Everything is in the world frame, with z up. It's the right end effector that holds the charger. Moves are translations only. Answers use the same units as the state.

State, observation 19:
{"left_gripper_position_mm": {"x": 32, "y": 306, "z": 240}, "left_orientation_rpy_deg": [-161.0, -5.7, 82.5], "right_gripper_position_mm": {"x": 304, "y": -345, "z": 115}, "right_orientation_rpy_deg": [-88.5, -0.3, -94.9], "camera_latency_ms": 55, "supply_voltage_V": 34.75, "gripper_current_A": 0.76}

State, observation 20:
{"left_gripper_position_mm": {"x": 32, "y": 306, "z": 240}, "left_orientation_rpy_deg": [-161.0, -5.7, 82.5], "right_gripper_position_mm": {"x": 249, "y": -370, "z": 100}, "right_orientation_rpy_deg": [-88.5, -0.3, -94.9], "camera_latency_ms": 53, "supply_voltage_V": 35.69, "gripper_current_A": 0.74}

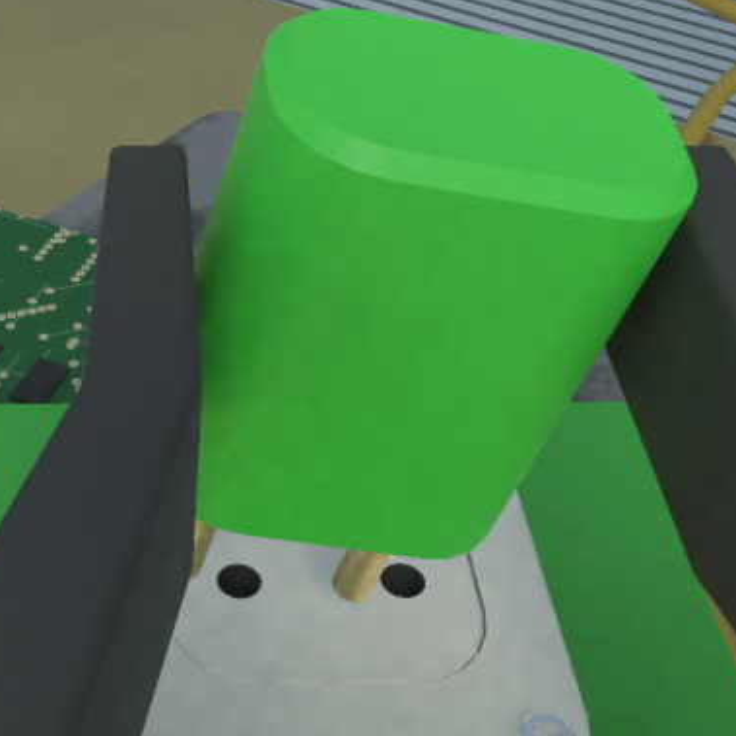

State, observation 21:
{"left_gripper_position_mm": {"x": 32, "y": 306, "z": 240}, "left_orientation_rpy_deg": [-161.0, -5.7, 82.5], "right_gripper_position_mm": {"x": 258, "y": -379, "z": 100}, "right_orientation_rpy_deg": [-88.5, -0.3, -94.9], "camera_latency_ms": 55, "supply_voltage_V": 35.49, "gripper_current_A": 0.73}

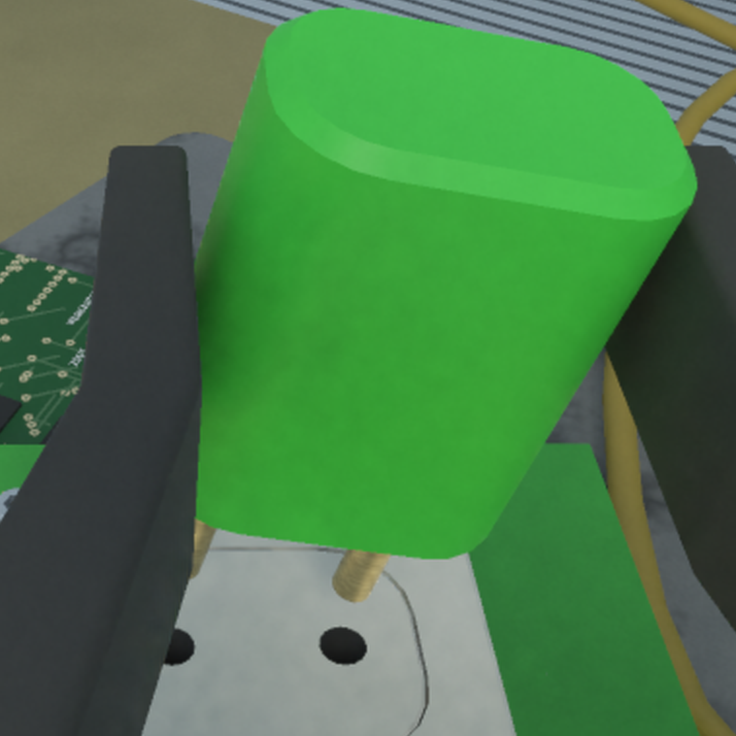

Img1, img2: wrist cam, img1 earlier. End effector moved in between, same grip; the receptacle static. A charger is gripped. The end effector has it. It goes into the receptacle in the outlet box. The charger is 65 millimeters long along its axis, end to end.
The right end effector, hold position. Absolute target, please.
{"x": 258, "y": -379, "z": 100}
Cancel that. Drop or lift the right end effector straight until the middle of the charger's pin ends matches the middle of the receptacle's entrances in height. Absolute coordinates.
{"x": 258, "y": -379, "z": 91}
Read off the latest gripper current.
0.73 A
